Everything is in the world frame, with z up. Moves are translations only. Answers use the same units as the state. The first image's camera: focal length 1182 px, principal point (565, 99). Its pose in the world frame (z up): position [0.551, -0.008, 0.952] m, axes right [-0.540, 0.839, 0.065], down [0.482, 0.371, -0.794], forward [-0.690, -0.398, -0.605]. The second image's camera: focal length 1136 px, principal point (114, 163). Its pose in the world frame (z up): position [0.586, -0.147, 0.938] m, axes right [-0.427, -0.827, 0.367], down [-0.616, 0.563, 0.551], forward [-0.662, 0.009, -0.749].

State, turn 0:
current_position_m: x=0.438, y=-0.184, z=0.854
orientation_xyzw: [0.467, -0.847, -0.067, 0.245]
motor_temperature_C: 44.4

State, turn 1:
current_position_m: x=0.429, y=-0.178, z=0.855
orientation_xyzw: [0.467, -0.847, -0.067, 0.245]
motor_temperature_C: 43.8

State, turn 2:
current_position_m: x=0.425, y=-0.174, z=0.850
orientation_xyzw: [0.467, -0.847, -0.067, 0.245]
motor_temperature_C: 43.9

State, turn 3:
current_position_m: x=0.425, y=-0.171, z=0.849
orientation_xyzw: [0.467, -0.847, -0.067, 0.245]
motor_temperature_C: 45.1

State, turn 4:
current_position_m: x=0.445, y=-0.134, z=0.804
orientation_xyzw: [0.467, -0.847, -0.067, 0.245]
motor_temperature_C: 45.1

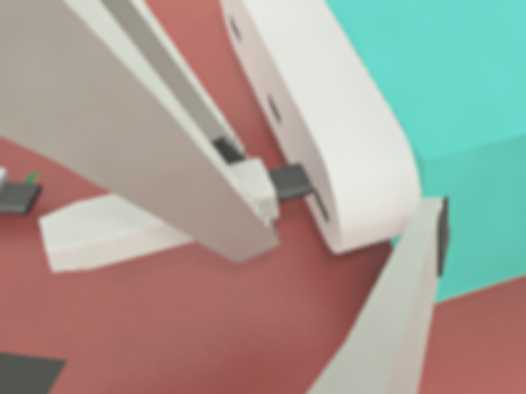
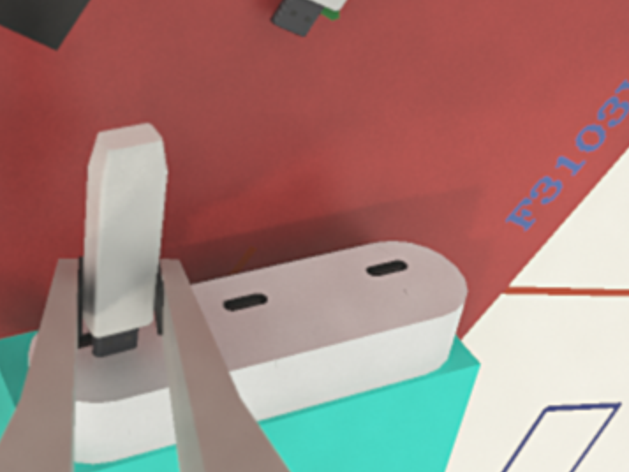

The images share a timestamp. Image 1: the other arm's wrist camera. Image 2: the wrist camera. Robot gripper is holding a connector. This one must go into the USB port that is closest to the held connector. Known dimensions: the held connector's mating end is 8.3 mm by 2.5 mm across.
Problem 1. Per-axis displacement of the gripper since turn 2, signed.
x=0.020, y=0.040, z=-0.046
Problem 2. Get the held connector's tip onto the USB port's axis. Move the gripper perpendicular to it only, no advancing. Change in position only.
x=0.001, y=0.002, z=-0.005
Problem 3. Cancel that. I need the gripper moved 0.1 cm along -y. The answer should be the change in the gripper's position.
x=0.000, y=-0.001, z=0.000
